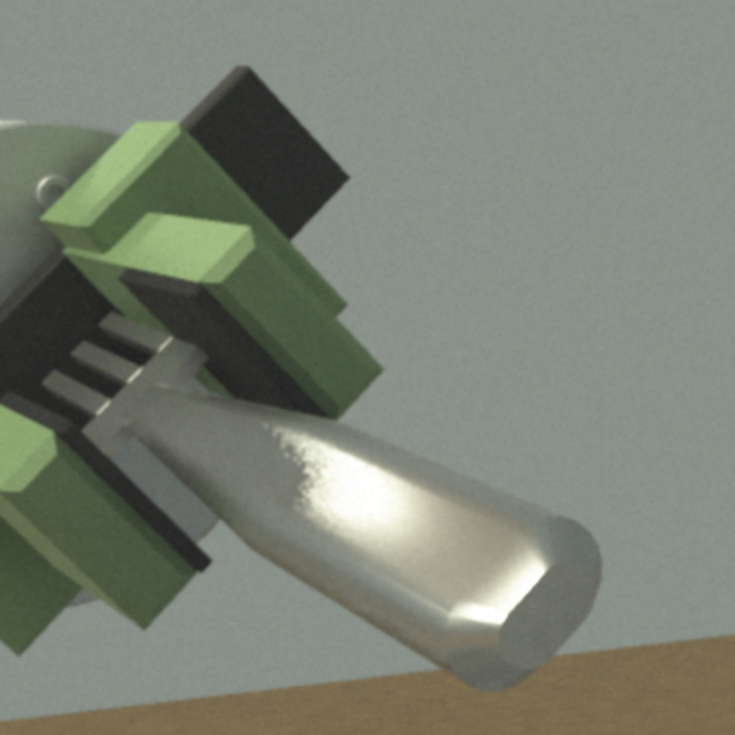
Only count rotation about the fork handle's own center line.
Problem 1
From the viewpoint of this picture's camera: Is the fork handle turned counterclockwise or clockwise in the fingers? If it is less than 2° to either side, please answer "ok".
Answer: ok
